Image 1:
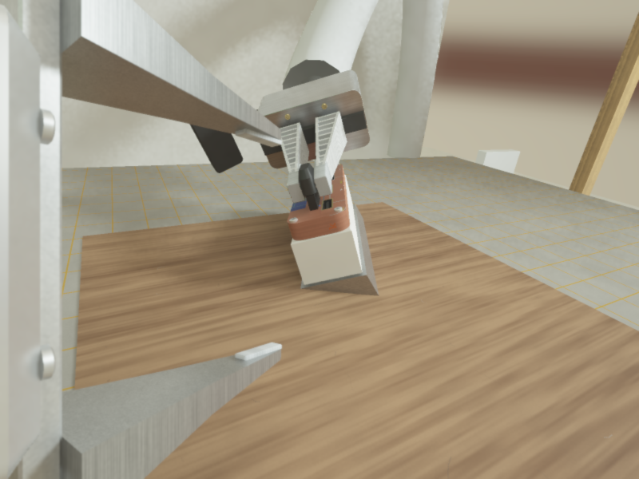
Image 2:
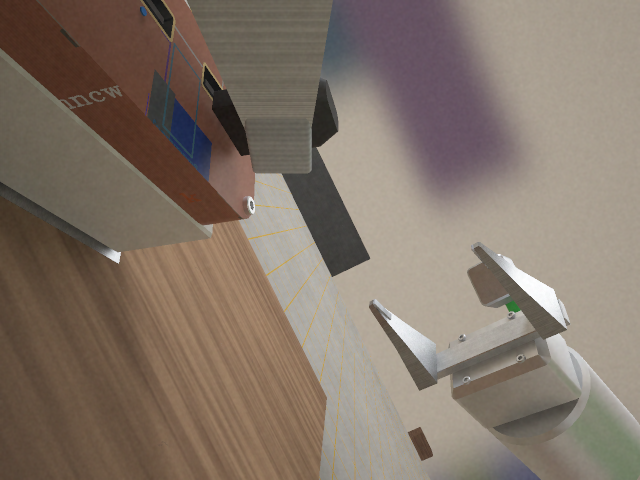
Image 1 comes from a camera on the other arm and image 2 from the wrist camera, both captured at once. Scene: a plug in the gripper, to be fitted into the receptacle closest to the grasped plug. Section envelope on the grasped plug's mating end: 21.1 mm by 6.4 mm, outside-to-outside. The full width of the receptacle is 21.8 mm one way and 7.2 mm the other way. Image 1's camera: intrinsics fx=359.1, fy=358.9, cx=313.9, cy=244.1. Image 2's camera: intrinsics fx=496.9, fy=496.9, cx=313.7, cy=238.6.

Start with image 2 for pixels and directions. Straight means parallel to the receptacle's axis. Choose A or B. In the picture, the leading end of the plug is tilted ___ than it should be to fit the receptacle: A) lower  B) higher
B
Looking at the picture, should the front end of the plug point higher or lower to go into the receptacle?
lower
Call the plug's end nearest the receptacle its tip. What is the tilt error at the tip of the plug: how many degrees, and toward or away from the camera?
2° toward the camera
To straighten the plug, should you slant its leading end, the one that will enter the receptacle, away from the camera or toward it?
away
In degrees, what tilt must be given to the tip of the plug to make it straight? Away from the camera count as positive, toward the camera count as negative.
+2°
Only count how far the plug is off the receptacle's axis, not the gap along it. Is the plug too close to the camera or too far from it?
Too close
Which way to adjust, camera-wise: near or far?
Far.
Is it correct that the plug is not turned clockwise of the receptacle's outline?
No
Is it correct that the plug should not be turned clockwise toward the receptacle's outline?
Yes
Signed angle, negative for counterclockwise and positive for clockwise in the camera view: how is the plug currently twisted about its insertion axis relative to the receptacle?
3°
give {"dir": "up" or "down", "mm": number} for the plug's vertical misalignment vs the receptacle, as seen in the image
{"dir": "down", "mm": 7.2}
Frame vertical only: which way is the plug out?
Toward the bottom
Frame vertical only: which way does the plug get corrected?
Toward the top
